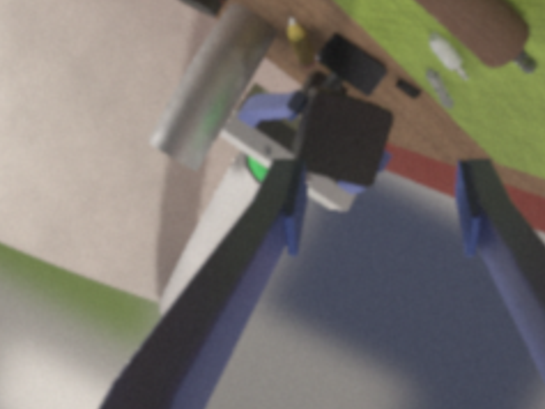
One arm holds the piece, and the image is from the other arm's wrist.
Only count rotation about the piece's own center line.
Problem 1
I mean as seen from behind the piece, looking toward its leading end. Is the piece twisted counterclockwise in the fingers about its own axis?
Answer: No
